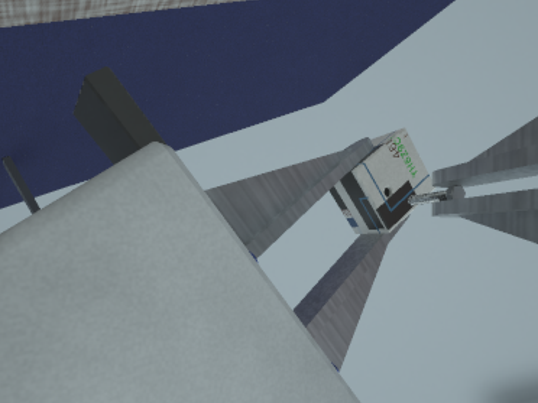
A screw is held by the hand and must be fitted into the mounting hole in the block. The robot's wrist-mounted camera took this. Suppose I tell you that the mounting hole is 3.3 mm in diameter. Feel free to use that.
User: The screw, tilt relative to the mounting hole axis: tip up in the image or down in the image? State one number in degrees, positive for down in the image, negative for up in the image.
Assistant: +1
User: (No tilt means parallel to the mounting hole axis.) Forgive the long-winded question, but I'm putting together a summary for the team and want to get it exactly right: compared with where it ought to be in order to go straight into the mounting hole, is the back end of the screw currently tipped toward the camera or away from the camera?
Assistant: Toward
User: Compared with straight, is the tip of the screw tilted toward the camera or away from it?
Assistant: The tip is tilted 4° away from the camera.
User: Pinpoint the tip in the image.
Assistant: (411,200)
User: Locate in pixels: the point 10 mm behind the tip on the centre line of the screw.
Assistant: (435,197)
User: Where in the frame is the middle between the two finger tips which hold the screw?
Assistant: (440,196)
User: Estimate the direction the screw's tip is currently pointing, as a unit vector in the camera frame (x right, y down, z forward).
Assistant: [-0.41, -0.02, 0.91]
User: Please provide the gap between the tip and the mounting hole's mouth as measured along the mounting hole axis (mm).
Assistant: 9
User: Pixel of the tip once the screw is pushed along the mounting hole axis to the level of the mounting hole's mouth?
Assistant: (392,203)
